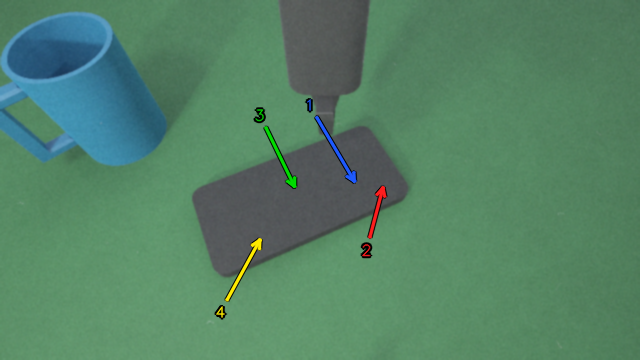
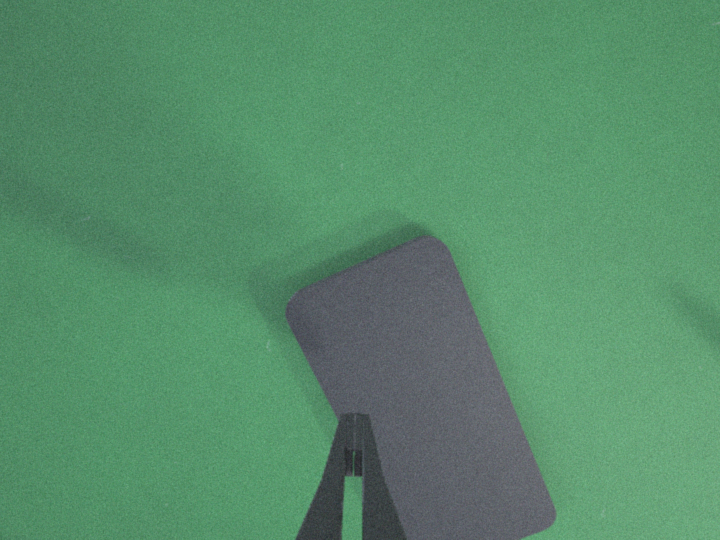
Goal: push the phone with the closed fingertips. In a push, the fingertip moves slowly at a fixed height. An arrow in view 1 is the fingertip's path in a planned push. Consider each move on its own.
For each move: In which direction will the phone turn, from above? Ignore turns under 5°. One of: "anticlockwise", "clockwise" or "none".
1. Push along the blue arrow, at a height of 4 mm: clockwise
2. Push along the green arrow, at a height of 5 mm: none
